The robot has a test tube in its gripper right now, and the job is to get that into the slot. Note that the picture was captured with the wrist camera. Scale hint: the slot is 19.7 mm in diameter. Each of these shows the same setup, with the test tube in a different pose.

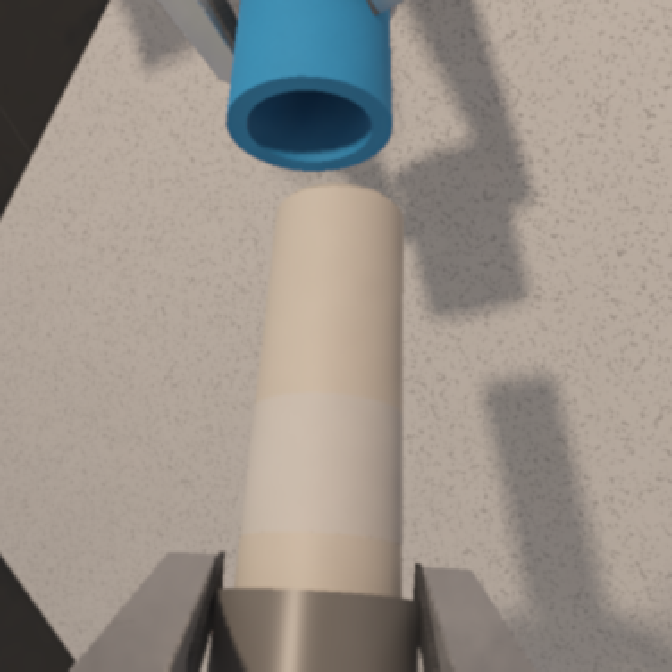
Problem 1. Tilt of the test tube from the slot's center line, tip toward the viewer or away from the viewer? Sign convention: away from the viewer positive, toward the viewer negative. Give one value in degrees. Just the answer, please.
+0.2
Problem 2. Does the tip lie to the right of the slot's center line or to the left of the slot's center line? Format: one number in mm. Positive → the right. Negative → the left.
+5.1
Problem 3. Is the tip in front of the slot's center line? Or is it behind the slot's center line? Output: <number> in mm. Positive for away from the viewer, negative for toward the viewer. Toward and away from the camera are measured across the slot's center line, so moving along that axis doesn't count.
-0.5
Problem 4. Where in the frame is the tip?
(340, 212)
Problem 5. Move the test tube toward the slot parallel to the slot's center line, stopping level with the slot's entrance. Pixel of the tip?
(342, 127)
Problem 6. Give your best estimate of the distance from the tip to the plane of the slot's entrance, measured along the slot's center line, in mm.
15.0

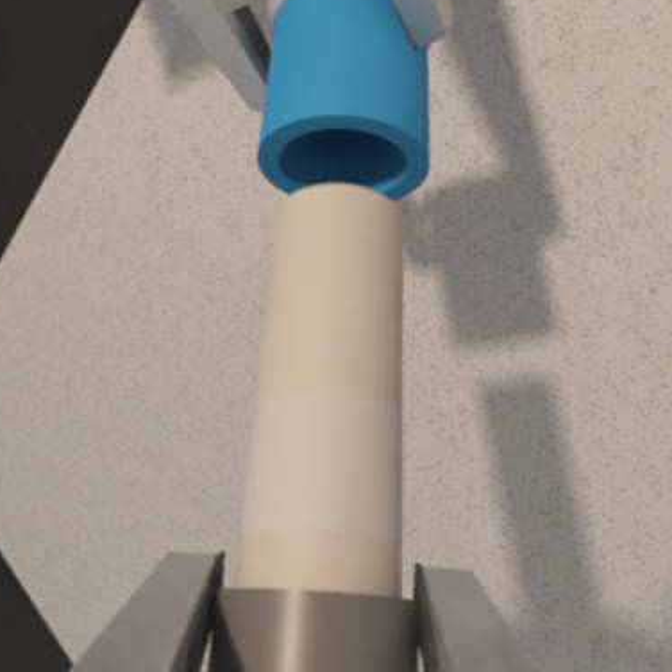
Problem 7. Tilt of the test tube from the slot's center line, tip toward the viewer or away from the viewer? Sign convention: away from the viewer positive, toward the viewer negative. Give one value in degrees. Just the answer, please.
0.0
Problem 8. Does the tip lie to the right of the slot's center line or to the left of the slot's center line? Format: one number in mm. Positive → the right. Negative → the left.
0.0
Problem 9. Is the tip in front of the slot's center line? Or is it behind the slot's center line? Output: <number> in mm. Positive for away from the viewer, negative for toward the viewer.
0.0
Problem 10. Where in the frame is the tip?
(340, 212)
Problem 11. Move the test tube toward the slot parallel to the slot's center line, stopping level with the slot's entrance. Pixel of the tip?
(343, 165)
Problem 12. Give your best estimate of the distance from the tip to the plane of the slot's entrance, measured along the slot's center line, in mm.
8.0

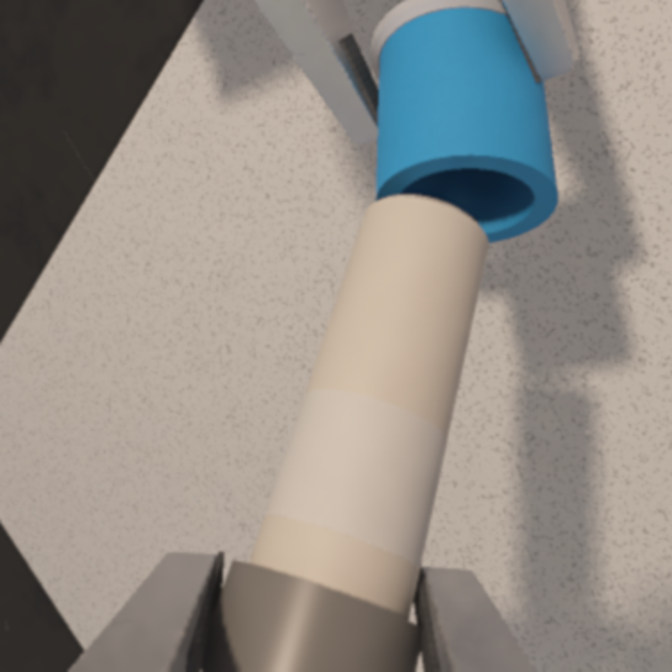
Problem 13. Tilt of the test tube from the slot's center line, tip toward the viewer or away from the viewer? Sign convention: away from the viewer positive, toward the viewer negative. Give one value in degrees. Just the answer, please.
+2.7
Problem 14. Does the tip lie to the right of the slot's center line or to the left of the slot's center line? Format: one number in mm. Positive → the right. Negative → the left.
-5.7
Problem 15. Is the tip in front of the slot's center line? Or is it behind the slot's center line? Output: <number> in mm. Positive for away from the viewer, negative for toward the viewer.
+0.9
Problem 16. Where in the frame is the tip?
(426, 227)
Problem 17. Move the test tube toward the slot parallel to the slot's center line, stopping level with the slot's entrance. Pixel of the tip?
(426, 208)
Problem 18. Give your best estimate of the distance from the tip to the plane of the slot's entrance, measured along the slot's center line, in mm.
3.2

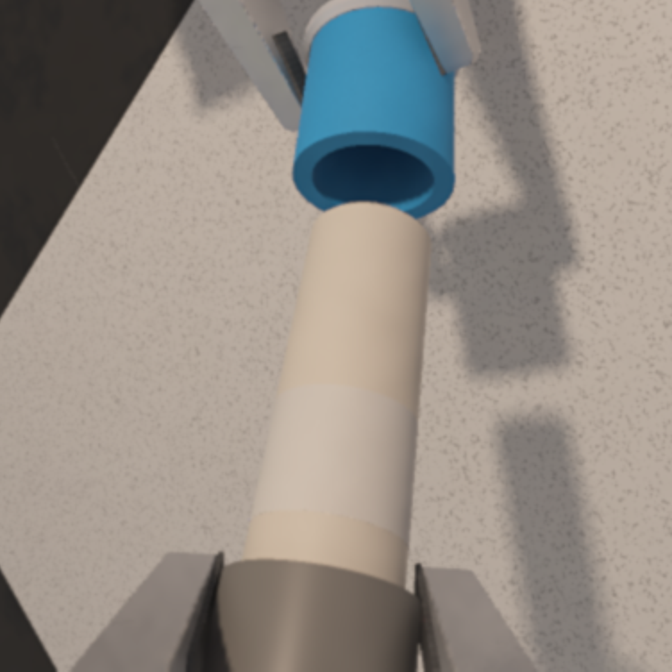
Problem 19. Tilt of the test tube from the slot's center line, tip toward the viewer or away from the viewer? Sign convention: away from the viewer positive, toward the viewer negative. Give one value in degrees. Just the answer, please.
+5.3
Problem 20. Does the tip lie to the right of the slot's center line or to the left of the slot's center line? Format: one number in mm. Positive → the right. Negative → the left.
+0.4
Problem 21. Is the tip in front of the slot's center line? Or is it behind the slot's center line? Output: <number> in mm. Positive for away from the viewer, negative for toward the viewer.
+0.2
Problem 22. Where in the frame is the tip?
(371, 236)
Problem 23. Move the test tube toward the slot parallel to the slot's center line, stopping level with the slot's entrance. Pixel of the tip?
(375, 182)
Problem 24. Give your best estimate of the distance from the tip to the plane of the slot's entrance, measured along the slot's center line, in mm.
9.8

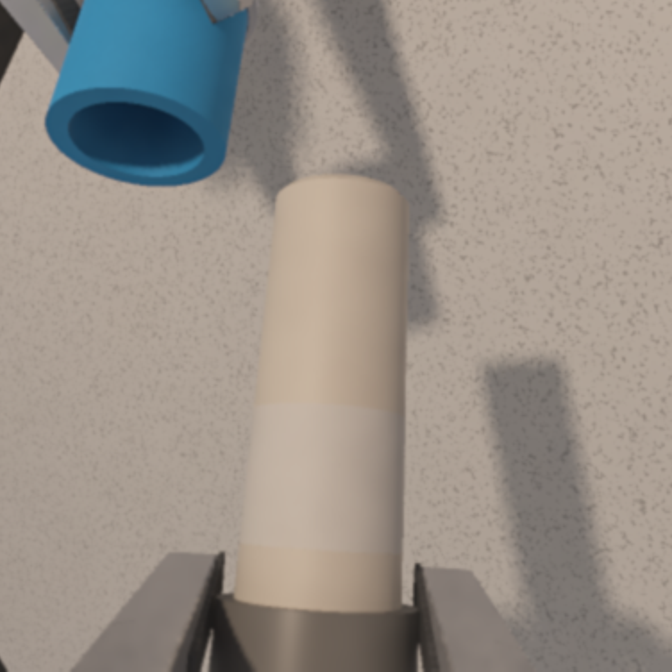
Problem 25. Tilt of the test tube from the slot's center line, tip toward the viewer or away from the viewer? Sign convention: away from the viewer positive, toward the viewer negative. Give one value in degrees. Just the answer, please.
-6.8
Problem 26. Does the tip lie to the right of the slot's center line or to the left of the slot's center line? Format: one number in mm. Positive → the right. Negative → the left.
+29.9
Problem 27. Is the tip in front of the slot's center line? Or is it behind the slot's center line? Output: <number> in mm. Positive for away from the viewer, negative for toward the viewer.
-6.9
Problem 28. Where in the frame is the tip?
(342, 198)
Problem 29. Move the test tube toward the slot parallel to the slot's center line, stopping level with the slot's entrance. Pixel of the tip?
(345, 147)
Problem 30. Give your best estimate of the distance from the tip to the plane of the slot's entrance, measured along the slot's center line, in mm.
8.6

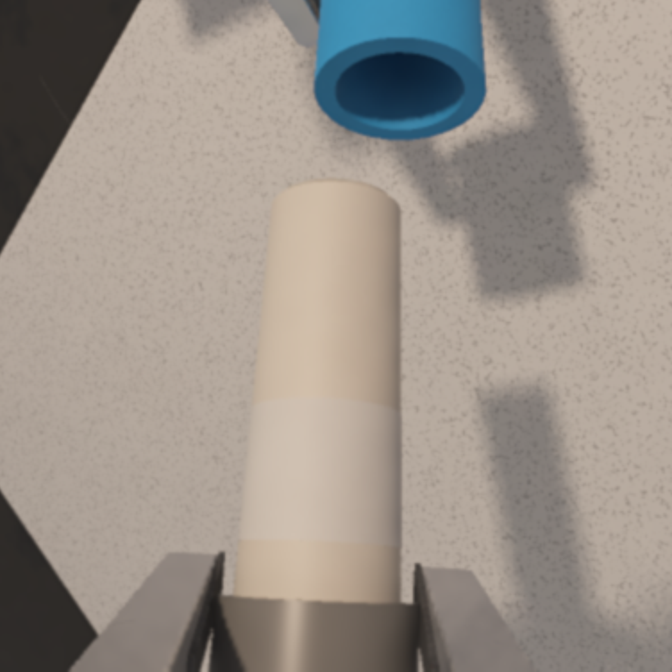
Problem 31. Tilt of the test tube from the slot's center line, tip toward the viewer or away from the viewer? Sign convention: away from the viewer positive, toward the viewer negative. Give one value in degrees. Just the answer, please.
-2.3
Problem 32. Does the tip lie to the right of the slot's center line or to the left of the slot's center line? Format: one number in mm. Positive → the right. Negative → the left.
-8.7
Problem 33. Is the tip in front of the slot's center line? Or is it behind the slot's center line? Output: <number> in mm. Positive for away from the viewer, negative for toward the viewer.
+2.5
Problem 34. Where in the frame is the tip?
(336, 205)
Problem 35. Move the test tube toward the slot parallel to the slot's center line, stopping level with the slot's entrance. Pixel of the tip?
(342, 101)
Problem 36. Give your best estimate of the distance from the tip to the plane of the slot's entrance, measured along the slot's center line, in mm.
18.1
